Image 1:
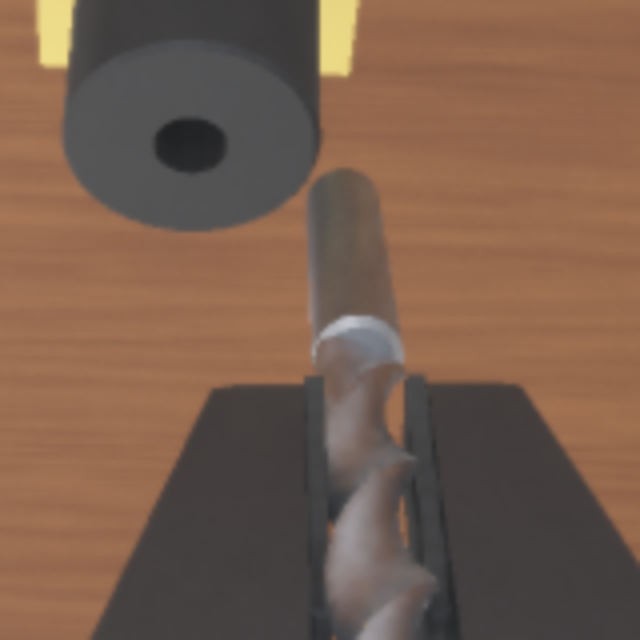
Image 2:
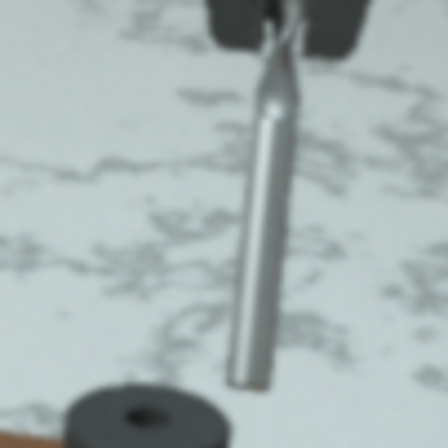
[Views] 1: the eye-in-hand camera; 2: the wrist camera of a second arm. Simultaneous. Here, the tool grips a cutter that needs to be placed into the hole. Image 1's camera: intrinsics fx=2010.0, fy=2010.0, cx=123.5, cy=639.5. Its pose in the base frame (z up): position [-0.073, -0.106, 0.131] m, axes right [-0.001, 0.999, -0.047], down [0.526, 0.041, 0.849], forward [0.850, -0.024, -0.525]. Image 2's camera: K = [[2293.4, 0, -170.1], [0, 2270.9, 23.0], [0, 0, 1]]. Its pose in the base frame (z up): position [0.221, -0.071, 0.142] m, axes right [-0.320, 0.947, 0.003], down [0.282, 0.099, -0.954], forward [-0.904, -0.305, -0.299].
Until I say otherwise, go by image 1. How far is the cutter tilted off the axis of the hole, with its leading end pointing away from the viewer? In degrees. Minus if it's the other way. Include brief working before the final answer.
If it were straight, the cutter would be seen about 46° from end-on
It's seen about 17° from end-on
Its rear end leans 46 - 17 = 29° toward the viewer, so its leading end points away from the viewer
Final answer: 29

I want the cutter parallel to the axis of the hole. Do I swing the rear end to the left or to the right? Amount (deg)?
0°

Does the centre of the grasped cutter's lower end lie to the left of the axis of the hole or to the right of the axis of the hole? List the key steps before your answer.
Leading end at [342, 202], hole at [190, 145]
Gap along the axis ≈ 4.5 mm
Pushed straight in, it lands at [341, 149]
Its miss has a component of 150.8 px to the right
Scale that way ≈ 15.88 px/mm
Offset = 150.8 / 15.88 = 9.5 mm
Final answer: Right

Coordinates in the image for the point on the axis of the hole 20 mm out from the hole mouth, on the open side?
[180, 394]

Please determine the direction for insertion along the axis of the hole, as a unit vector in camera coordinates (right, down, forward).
[0.05, -0.85, 0.53]

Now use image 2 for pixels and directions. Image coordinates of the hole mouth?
[147, 417]

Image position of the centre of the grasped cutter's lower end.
[247, 390]

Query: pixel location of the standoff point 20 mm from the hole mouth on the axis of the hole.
[157, 230]

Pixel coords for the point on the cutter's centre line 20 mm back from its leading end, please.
[268, 187]

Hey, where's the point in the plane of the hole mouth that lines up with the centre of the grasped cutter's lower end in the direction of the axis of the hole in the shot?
[245, 432]

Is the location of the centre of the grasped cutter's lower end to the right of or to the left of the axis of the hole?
Right

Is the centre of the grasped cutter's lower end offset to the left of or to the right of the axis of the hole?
Right
